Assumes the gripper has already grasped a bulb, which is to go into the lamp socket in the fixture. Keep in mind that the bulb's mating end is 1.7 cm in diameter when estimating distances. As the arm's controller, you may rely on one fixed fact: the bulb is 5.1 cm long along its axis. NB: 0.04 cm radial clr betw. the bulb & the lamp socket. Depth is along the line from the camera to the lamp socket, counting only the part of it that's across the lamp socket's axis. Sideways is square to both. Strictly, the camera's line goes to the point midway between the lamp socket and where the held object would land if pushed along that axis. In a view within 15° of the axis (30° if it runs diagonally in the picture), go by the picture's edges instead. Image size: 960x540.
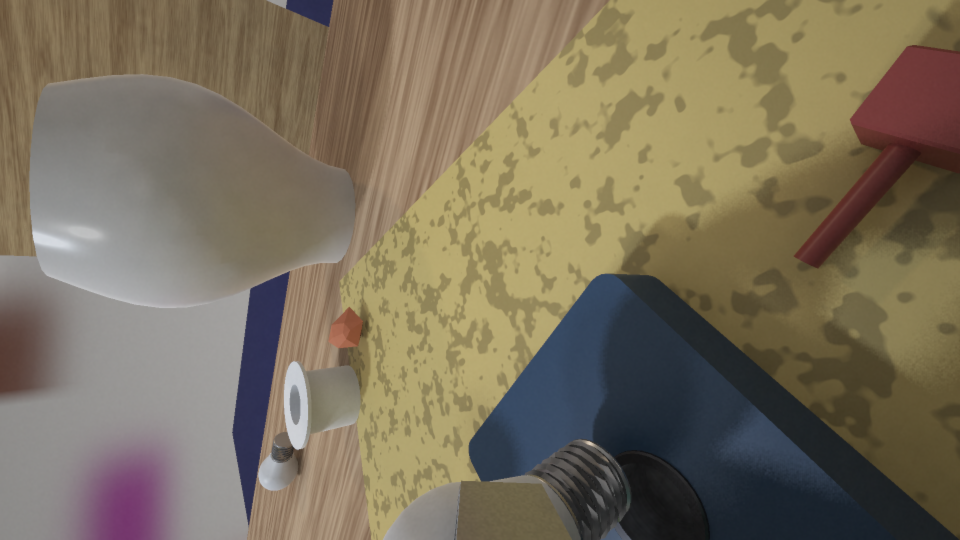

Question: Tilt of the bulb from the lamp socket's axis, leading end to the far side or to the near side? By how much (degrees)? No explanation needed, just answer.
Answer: 10° to the near side

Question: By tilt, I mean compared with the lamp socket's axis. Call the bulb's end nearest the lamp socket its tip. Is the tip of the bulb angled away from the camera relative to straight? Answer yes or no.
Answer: no
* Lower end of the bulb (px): [597, 475]
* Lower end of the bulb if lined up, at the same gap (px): [633, 521]
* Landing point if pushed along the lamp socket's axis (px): [612, 466]

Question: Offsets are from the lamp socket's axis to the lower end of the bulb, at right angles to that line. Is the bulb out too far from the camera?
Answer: Yes

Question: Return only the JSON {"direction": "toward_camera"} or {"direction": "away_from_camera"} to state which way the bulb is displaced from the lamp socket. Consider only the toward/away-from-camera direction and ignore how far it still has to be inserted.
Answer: {"direction": "away_from_camera"}
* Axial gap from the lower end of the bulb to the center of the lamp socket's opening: 6.2 mm

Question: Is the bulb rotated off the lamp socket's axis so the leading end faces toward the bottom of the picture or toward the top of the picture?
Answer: Up

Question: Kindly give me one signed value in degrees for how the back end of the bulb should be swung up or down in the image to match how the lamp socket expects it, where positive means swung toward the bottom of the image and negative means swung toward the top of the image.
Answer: -7°
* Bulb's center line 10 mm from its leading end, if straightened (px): [568, 491]
